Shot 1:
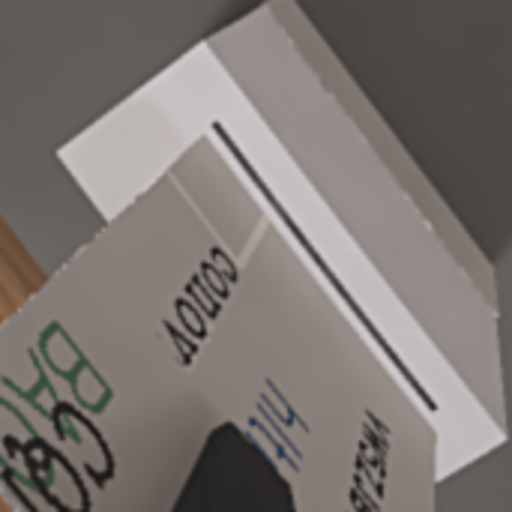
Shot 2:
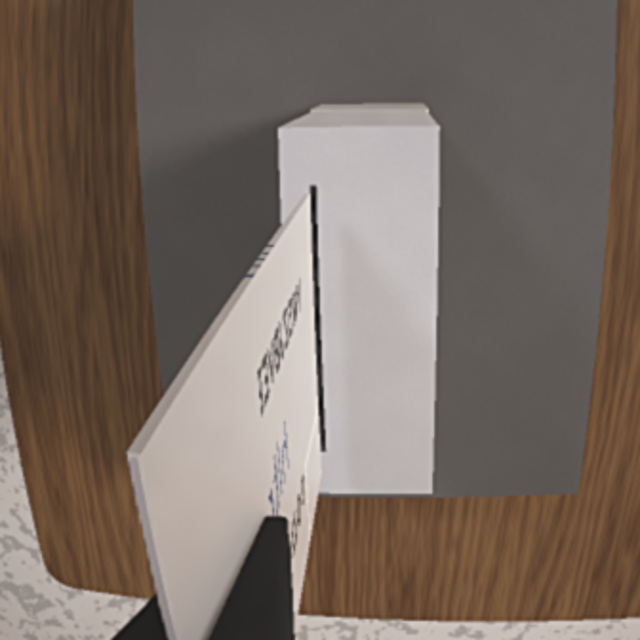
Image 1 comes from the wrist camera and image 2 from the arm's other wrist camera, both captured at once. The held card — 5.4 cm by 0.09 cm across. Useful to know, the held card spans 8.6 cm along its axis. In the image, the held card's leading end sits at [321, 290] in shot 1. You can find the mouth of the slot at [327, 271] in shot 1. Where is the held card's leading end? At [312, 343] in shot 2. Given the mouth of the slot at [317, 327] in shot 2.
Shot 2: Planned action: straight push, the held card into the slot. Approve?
Yes. It's lined up and straight, so slide it straight in.
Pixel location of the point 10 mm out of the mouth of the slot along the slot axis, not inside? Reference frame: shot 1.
[319, 294]
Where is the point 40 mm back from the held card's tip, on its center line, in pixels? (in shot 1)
[279, 415]
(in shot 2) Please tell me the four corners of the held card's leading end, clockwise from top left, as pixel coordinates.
[305, 201], [310, 201], [321, 465], [316, 465]
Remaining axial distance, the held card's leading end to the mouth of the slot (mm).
8.3 mm
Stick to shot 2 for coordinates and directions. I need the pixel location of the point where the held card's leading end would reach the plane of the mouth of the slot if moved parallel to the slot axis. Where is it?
[317, 327]
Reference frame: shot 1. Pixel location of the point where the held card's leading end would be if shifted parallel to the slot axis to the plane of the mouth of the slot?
[327, 271]
